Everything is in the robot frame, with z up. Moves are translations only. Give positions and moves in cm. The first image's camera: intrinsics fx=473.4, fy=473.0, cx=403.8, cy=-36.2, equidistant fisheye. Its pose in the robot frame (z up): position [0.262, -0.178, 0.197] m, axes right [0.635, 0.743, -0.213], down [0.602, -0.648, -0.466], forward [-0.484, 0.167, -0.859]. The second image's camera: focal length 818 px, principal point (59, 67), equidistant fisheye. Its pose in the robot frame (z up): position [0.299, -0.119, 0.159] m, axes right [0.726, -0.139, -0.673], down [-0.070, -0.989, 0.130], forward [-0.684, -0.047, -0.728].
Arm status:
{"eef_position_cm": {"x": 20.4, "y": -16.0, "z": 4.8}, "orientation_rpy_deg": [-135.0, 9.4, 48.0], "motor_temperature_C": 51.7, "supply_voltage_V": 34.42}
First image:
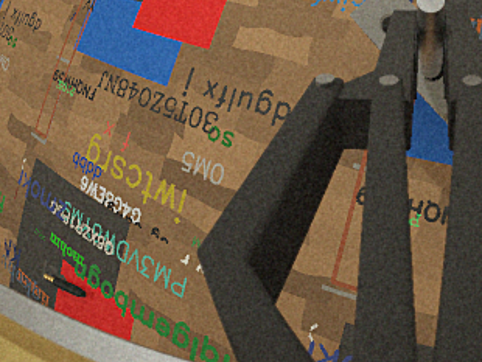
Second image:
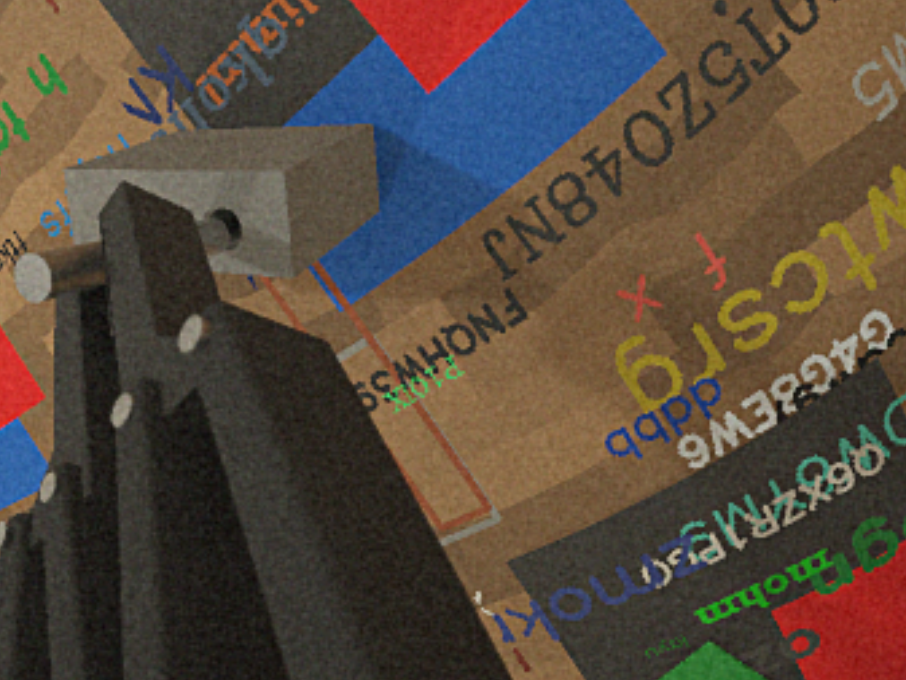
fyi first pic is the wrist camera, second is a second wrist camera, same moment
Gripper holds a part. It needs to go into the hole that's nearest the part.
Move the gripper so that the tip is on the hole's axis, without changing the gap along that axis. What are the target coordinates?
{"x": 20.4, "y": -15.9, "z": 4.8}
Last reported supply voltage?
34.42 V
